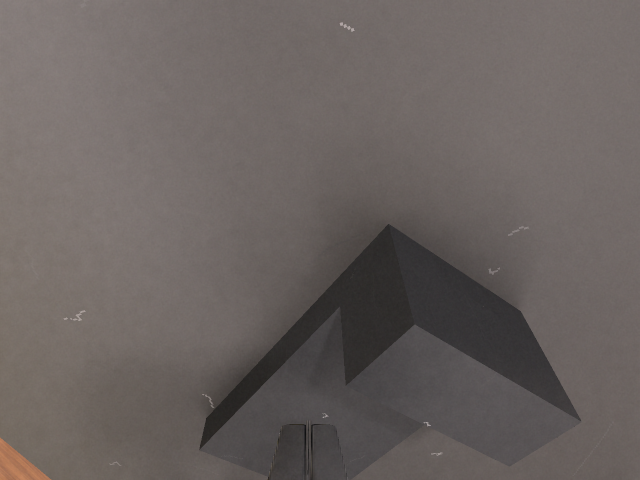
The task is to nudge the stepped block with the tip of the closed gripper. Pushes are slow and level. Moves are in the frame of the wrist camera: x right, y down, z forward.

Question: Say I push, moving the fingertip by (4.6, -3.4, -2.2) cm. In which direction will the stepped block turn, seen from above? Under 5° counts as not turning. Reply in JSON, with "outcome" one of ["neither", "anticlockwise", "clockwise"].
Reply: {"outcome": "clockwise"}
